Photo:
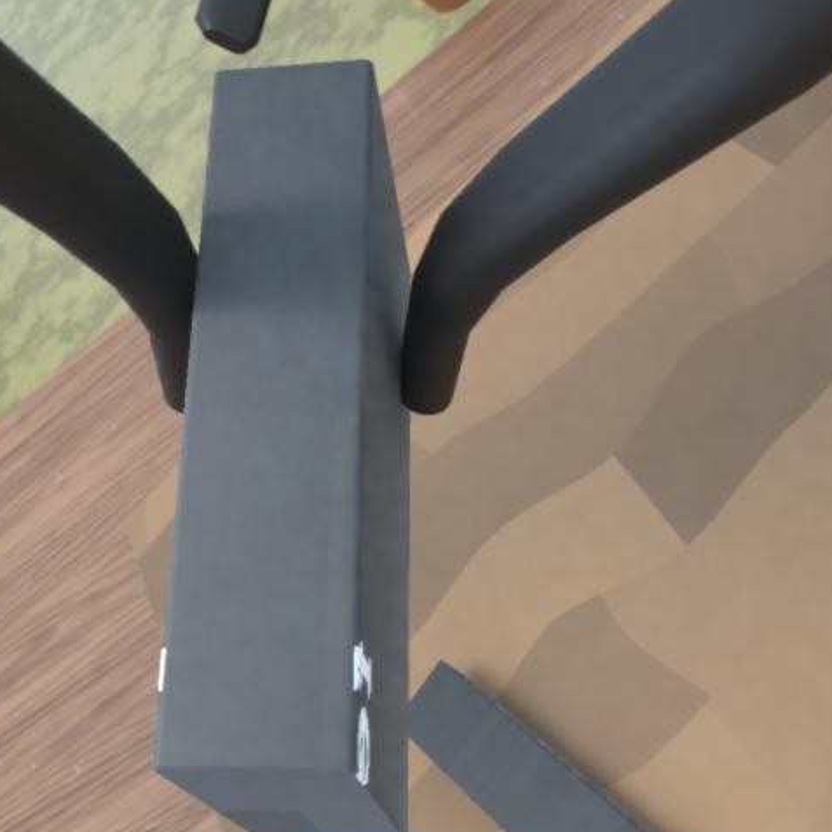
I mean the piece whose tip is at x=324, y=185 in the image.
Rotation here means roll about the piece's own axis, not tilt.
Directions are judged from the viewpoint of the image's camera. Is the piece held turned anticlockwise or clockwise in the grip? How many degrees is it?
Anticlockwise, 10 deg

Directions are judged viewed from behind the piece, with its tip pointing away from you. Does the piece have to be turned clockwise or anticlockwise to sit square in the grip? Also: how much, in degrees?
Clockwise, 10 deg

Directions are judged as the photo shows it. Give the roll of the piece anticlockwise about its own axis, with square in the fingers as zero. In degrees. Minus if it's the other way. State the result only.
+10

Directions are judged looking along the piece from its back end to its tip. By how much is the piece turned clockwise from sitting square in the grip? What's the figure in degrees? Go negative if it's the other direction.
-10
